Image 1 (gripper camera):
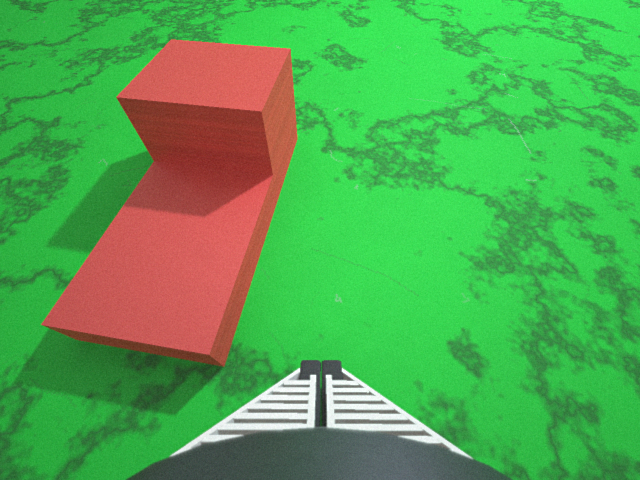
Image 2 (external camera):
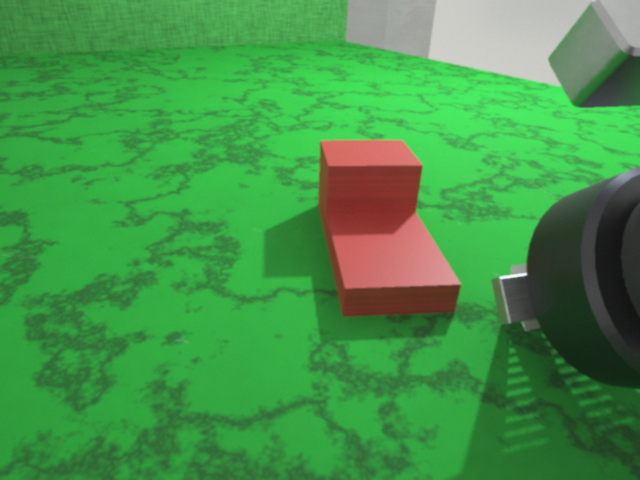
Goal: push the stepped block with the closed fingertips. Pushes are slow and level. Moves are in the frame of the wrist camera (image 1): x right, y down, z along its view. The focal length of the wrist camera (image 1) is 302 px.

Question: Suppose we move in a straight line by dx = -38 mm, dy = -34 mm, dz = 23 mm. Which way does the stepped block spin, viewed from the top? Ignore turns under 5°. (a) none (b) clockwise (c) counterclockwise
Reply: b

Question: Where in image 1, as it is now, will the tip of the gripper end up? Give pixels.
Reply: (224, 257)
